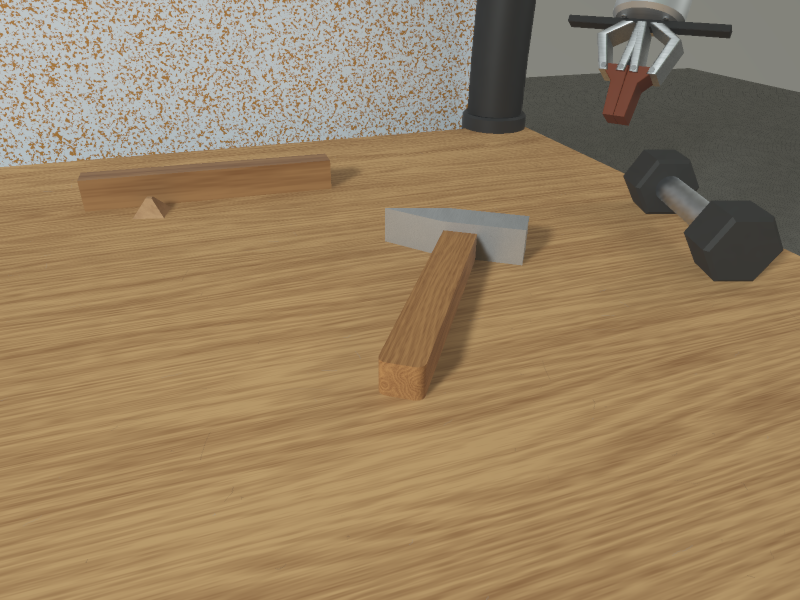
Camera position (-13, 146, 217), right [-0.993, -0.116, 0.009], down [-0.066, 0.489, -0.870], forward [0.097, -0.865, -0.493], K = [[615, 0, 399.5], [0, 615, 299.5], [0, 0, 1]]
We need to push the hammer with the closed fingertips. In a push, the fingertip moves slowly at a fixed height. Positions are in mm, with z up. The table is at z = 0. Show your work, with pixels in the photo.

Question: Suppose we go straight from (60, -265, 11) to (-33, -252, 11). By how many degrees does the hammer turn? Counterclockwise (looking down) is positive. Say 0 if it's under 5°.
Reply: Center of mass: (465, 239)
Path: (364, 264) to (489, 280)
Looking along the push, its line passes 59 mm right of the center of mass.
Pushing on the right turns it counterclockwise.
Answer: 46
